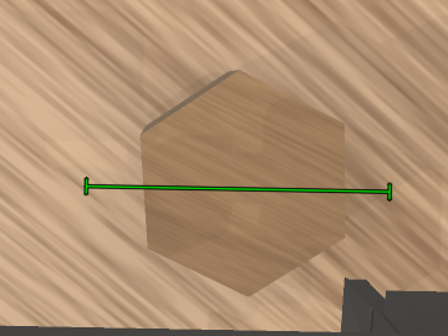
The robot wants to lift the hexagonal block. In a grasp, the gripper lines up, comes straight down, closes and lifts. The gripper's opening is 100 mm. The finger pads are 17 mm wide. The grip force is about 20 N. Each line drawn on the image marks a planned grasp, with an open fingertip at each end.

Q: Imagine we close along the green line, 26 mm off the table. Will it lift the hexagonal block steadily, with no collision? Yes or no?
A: Yes
